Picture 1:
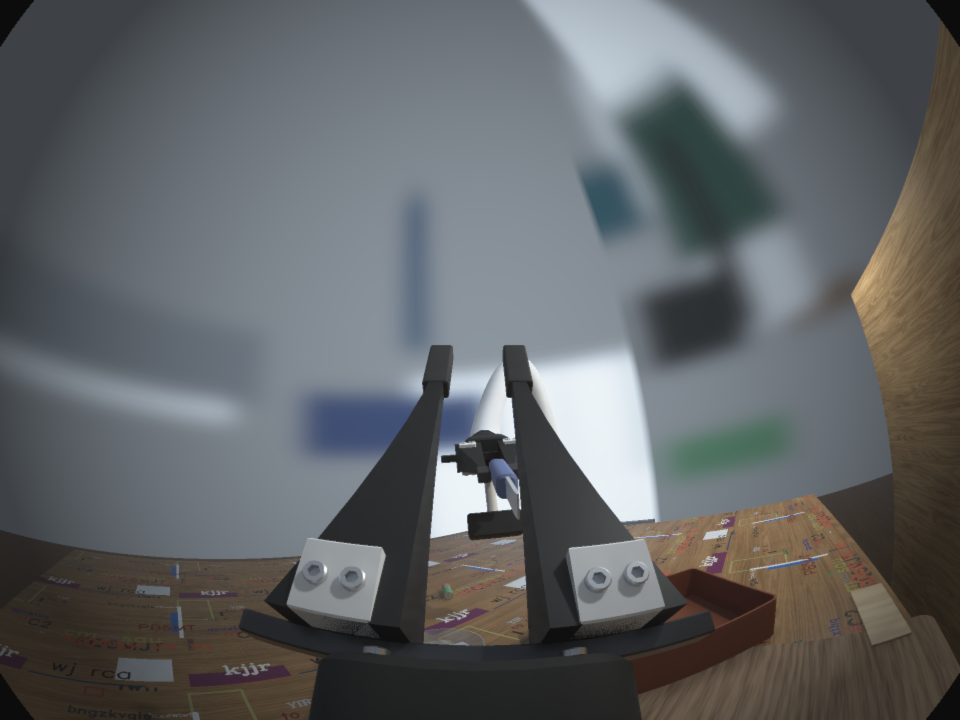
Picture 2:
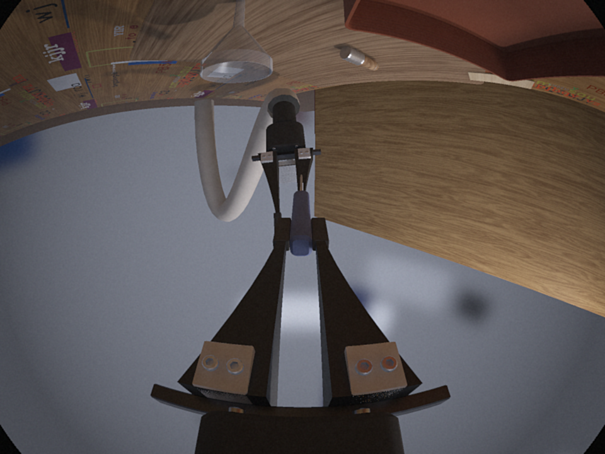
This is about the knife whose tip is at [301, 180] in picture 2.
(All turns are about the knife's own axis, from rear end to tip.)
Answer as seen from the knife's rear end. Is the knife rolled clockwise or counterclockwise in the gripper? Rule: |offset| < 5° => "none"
none
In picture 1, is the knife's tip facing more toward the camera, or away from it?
Toward
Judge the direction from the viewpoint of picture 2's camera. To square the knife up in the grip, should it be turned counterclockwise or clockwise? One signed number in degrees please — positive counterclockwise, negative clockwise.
-2
